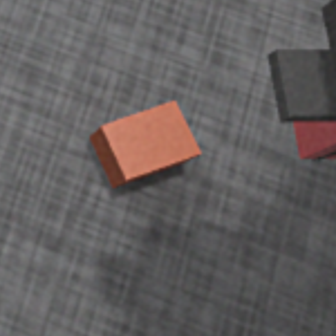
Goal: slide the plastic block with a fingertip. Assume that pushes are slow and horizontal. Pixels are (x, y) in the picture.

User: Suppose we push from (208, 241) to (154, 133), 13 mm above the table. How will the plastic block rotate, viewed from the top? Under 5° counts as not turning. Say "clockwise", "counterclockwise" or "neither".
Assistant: counterclockwise
